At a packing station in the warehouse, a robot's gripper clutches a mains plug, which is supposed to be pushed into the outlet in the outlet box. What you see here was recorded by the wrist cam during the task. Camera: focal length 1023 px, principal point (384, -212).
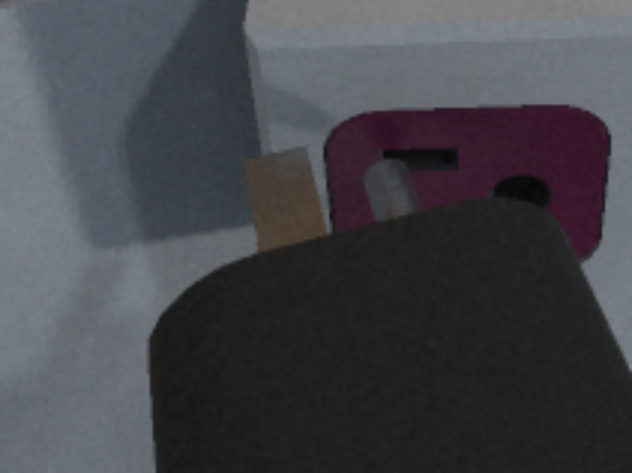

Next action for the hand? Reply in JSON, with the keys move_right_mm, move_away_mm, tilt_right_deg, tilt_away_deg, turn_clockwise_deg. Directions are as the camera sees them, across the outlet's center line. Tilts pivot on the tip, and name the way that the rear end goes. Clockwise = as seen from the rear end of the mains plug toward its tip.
{"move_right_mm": 14.6, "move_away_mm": 7.4, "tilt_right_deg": -14, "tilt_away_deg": 0, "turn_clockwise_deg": 0}
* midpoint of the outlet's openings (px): (466, 197)
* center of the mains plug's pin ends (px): (329, 184)
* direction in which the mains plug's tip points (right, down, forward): [-0.26, -0.49, 0.83]
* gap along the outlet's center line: 3.8 mm
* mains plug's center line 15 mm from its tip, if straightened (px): (323, 323)
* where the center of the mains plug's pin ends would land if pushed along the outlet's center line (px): (331, 155)
